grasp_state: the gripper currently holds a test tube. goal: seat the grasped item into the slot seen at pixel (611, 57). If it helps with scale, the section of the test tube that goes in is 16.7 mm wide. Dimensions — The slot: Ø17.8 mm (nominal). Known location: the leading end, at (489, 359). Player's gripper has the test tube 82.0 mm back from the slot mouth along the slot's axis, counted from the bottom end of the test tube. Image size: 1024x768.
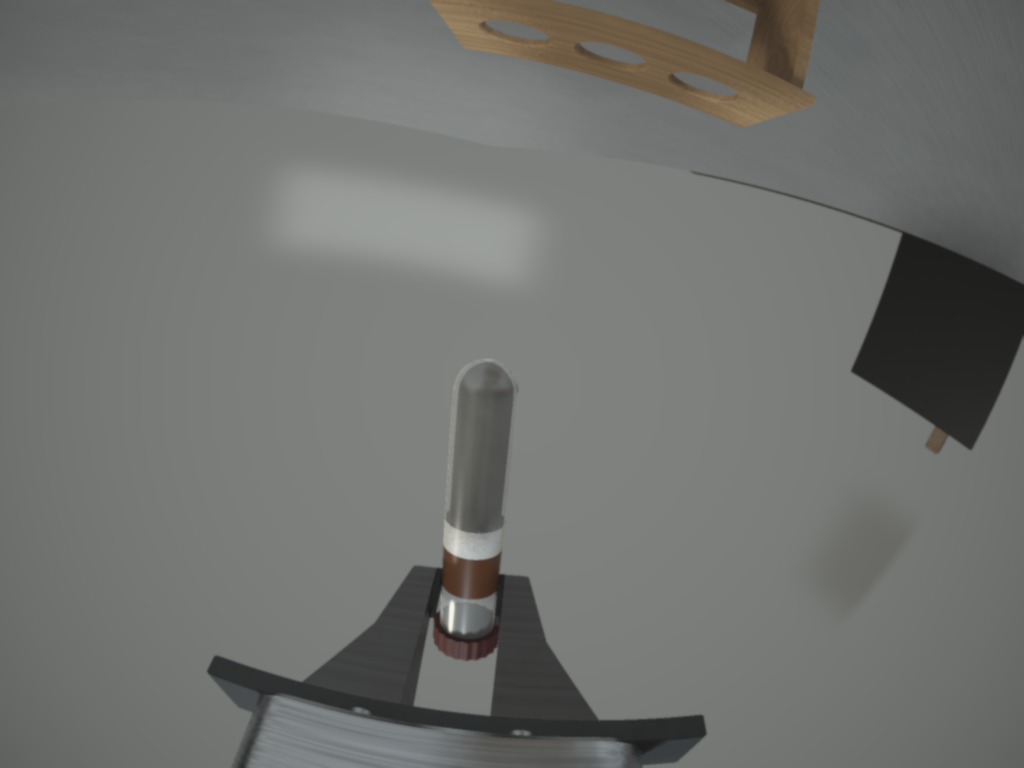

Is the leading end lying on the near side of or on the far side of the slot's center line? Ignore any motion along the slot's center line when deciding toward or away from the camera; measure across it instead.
near side
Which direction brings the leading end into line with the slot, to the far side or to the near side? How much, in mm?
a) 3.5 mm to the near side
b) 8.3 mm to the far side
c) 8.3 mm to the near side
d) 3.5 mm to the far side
b
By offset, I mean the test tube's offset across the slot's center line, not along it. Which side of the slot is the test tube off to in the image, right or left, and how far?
Left, 9.3 mm
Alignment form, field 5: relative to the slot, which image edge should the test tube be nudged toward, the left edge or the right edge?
Right edge
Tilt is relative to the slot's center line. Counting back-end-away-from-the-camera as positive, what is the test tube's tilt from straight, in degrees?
-13 degrees
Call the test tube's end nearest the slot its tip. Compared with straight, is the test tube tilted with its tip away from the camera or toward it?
It's tilted with its tip away from the camera.
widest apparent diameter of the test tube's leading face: 13 px
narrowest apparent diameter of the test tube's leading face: 2 px
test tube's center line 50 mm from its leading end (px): (473, 535)
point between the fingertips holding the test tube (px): (471, 576)
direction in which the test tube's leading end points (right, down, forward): [0.10, -0.98, -0.19]
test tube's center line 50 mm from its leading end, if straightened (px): (452, 510)
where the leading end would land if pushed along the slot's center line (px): (575, 36)
